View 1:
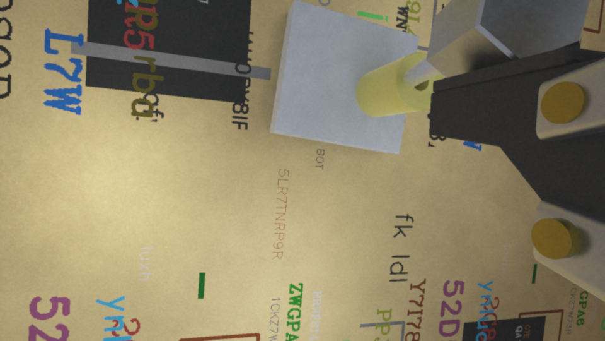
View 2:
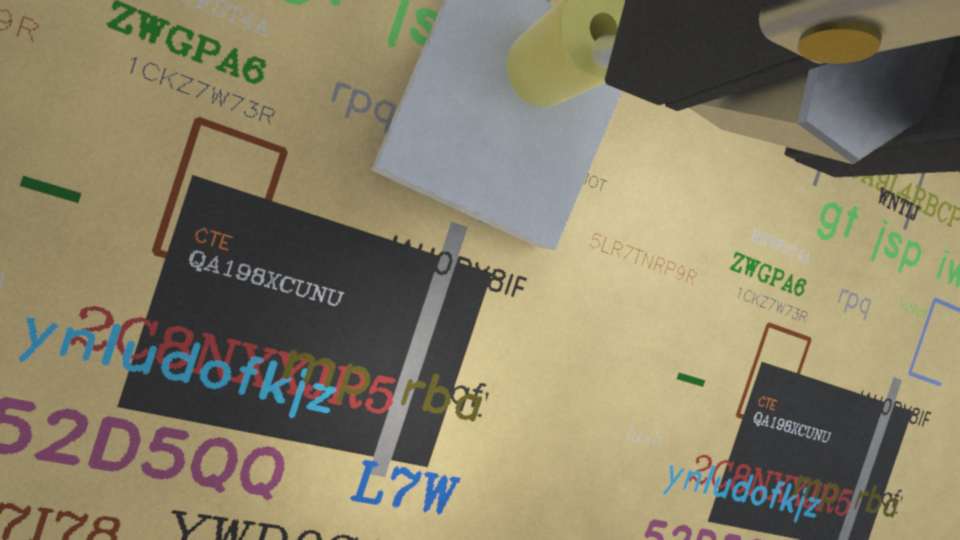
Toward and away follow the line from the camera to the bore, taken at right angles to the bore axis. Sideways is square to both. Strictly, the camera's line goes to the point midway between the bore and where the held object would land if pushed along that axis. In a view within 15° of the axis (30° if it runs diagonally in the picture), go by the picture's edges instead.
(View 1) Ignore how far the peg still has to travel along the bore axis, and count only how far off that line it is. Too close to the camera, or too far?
Too close.

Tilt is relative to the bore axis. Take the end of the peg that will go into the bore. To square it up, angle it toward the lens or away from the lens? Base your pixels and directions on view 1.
Toward the lens

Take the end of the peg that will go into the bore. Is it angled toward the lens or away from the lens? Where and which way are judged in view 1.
Away from the lens

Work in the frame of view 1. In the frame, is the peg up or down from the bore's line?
It's up from the line in the frame.

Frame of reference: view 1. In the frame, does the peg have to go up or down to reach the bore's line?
It has to go down in the frame.

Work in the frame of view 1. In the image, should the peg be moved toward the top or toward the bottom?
Bottom
